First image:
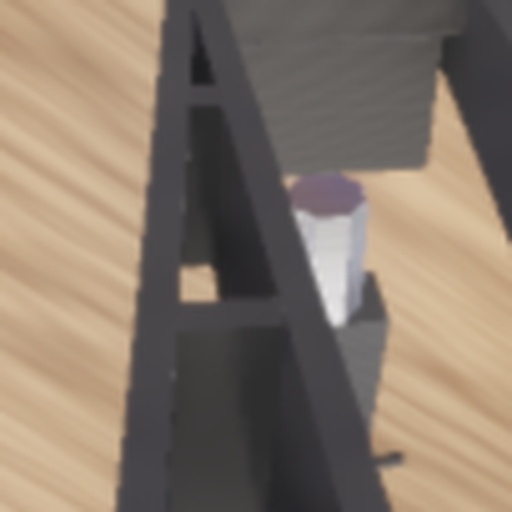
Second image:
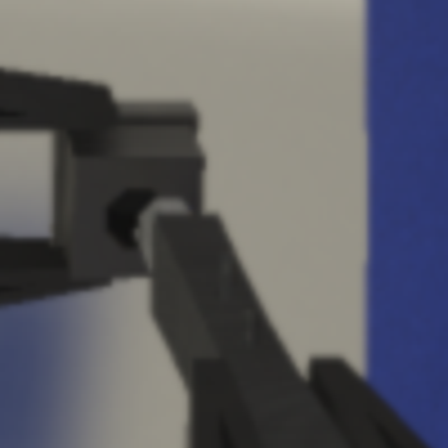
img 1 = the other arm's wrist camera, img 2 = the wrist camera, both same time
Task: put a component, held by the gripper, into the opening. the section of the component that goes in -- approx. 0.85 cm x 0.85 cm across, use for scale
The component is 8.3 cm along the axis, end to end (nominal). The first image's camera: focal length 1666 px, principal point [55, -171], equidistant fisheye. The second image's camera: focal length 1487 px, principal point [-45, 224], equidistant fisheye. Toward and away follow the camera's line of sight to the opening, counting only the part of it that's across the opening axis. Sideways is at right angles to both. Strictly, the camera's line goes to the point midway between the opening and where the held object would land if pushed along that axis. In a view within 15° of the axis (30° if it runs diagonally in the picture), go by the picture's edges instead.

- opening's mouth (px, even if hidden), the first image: [307, 122]
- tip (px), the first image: [326, 194]
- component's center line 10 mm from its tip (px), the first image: [321, 269]
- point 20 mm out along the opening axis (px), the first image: [294, 281]
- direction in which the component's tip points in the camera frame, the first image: [-0.04, -0.92, -0.39]
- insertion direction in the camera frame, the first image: [0.00, -0.93, -0.37]
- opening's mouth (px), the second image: [137, 219]
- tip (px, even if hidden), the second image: [166, 226]
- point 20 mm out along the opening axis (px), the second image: [155, 273]
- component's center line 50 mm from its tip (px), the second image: [238, 379]
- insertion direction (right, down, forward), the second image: [-0.01, -0.37, 0.93]
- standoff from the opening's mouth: 10.8 mm
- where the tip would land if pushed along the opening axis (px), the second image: [156, 199]
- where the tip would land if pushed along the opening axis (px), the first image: [334, 107]
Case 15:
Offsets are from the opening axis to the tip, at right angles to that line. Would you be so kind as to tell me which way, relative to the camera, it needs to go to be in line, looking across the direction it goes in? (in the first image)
Toward the camera
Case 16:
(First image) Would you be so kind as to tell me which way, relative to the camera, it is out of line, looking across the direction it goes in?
Away from the camera
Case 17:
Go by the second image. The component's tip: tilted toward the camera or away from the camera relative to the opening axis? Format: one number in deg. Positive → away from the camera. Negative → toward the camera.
1
